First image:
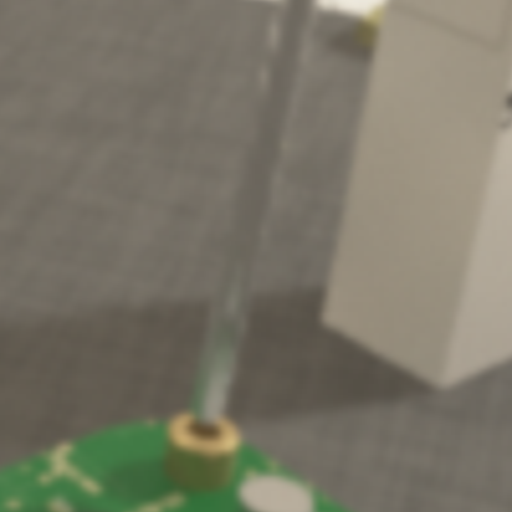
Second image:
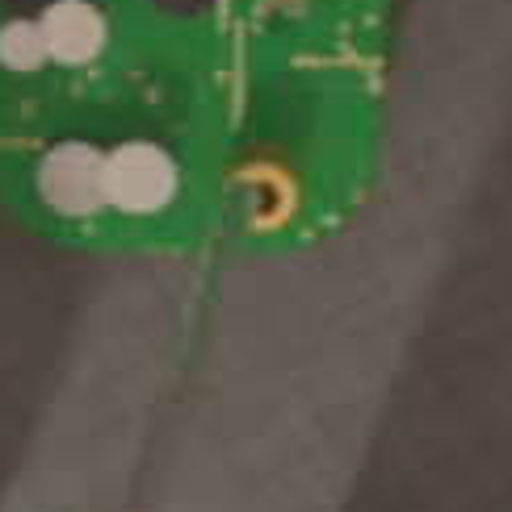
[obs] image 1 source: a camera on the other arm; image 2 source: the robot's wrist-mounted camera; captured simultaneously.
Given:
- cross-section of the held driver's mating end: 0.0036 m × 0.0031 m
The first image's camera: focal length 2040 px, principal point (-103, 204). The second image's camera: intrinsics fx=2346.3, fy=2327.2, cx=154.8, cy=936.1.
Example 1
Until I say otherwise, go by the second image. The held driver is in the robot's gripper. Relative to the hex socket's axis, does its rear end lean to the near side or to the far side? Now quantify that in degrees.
4° to the near side

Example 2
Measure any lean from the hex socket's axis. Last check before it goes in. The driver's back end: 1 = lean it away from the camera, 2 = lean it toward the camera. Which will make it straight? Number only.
1
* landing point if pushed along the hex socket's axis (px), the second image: (243, 177)
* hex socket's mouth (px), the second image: (260, 199)
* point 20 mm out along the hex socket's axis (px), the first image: (233, 261)
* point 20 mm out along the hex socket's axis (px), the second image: (256, 302)
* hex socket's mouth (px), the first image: (204, 429)
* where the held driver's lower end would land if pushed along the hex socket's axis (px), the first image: (200, 443)
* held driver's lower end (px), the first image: (205, 415)
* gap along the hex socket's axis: 4 mm
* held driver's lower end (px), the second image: (243, 194)

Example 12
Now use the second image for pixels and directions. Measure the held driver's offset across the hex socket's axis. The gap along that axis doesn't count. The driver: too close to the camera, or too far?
Too close

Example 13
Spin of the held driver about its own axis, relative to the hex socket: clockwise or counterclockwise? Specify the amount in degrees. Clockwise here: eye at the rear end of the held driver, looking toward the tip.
Unclear from this view: somewhere between 5° clockwise and 24° counterclockwise. A closer look or another angle would help.

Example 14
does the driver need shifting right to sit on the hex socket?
yes

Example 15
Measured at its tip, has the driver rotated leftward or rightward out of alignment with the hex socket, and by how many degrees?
Rightward, 6°

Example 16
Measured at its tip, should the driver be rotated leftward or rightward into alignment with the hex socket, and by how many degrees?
Leftward, 6°
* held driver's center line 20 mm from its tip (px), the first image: (241, 256)
